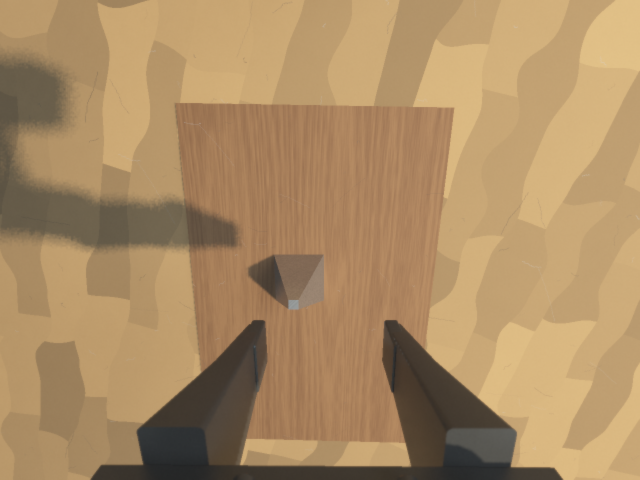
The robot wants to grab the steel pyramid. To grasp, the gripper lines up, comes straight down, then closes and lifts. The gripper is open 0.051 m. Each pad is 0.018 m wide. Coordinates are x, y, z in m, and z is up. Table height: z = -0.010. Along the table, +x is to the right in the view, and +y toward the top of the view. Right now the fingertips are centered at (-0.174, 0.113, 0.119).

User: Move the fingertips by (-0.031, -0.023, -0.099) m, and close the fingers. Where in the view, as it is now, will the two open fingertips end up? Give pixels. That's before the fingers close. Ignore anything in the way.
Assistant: (253, 293) and (317, 293)

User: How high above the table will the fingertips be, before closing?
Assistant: 0.030 m

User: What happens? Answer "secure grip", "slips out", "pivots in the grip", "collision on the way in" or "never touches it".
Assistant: secure grip
